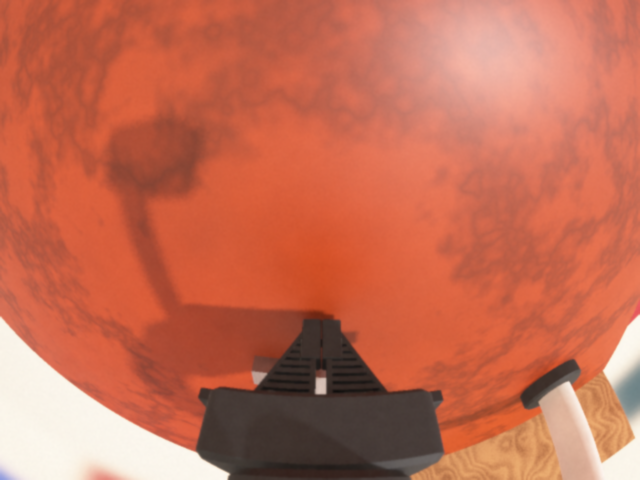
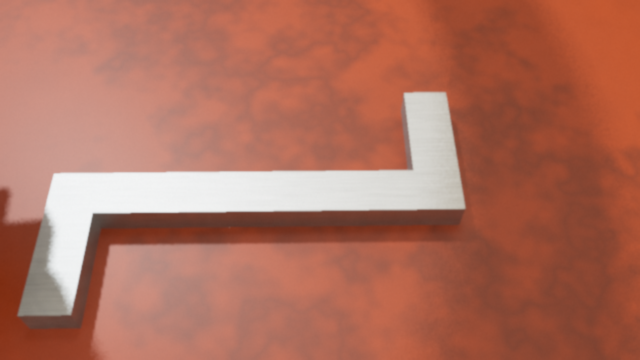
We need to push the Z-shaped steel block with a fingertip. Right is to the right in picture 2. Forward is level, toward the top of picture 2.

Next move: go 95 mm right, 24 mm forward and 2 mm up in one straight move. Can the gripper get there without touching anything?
No
